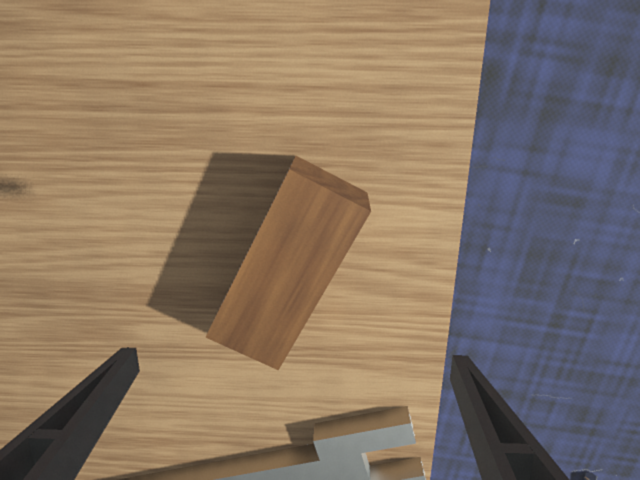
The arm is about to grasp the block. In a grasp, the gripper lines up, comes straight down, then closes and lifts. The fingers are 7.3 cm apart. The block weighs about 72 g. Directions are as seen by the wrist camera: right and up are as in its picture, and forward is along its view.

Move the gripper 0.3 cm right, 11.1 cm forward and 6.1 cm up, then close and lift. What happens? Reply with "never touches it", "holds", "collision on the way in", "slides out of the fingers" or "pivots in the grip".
slides out of the fingers

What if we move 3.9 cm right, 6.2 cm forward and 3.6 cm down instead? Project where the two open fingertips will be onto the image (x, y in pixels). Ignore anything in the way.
(308, 417) and (511, 422)

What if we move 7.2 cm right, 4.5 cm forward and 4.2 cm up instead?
(410, 196) and (637, 199)

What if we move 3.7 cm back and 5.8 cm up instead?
(50, 50) and (516, 50)

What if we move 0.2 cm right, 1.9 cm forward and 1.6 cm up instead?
(171, 283) and (438, 288)

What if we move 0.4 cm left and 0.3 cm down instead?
(120, 373) and (433, 381)

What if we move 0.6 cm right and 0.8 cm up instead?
(165, 325) and (479, 332)

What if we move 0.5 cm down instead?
(138, 378) and (451, 386)
